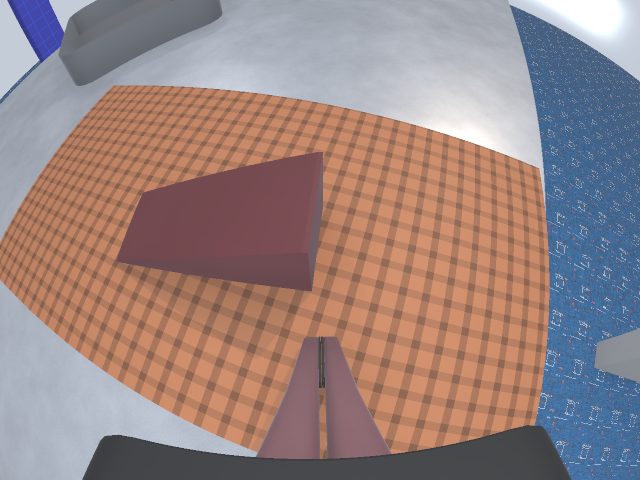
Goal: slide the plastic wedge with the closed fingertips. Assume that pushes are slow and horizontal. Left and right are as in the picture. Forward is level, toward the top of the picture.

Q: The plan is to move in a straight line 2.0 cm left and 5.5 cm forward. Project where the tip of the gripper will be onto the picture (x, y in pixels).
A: [281, 230]

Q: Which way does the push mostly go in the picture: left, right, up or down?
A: up

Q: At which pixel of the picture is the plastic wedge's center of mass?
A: [234, 225]

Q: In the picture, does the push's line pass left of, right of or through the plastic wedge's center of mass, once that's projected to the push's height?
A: Right of it

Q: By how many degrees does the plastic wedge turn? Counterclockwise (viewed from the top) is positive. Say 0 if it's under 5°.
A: 21

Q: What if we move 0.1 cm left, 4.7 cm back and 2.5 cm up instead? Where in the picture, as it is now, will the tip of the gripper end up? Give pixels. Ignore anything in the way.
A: [317, 456]

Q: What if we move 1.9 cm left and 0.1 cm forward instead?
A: [278, 336]
